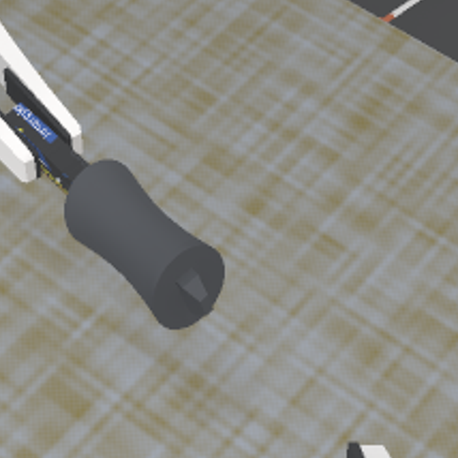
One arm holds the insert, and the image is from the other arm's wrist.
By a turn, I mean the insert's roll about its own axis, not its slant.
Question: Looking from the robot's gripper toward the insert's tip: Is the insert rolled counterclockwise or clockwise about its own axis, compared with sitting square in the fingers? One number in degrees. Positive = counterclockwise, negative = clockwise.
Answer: -15

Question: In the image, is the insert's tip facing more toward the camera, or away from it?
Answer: toward

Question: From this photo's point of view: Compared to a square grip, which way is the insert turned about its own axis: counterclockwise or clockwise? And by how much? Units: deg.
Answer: counterclockwise, 15°
